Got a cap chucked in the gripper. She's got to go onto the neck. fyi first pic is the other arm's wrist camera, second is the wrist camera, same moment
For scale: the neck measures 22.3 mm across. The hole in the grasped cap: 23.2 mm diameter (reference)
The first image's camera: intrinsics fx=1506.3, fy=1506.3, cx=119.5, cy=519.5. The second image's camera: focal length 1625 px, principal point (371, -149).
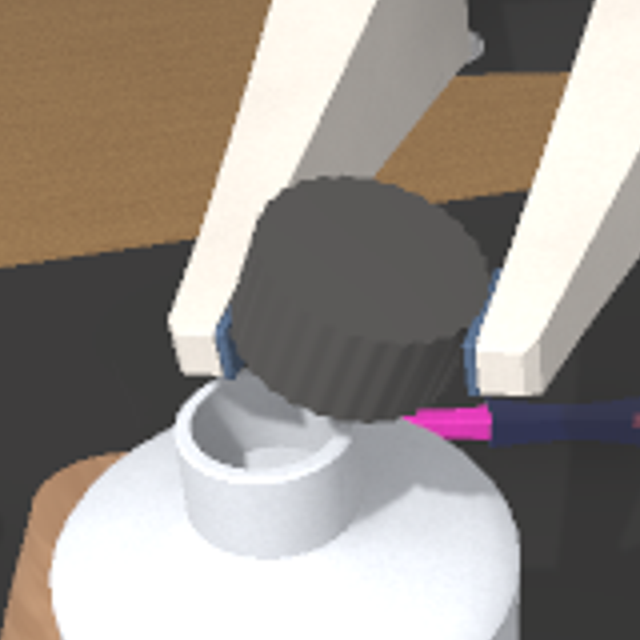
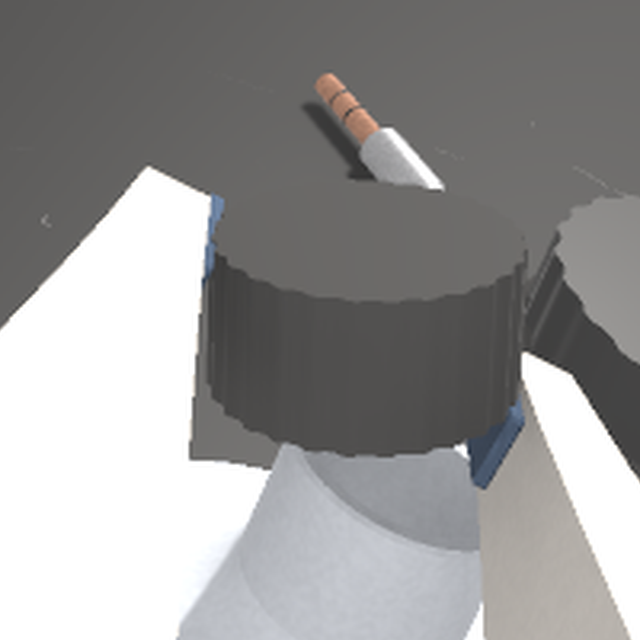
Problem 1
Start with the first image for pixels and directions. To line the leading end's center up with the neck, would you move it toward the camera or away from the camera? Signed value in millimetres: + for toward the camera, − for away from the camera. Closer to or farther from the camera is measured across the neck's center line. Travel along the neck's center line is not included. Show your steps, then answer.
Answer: The first image: leading end at (340, 336), neck at (264, 419)
The second image: leading end at (363, 376), neck at (405, 470)
Let g be the gap along the axis, d the offset away from the first image's camera, and s the offset to the right in the first image
s ≈ 9.8 mm
In the first image it looks 8.6 mm out along the axis: 0.77 g + 0.63 d - 0.02 s = 8.6
In the second image it looks 5.2 mm out along the axis: 0.89 g - 0.37 d - 0.28 s = 5.2
Solving: g = 9.8 mm, d = 2.0 mm
=> 2.0
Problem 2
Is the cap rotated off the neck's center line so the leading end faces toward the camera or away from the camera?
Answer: Away
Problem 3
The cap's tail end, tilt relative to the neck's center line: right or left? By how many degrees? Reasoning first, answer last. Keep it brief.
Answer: Leading end at (340, 336)
10 mm back along its center line: (366, 274)
If it were straight, that would be at (336, 265)
The difference has a component of 28.7 px right
At about 9.02 px/mm, that's 28.7 / 9.02 = 3.2 mm
Its tail end leans asin(3.2 / 10) = 19° that way, so its leading end points left
=> 19 deg right
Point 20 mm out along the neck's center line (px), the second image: (493, 279)
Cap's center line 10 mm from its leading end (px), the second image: (367, 266)
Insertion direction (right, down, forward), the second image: [-0.39, 0.91, 0.15]
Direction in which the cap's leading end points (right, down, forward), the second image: [-0.04, 0.99, 0.15]
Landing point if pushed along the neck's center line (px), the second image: (320, 472)
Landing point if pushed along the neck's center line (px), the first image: (344, 401)
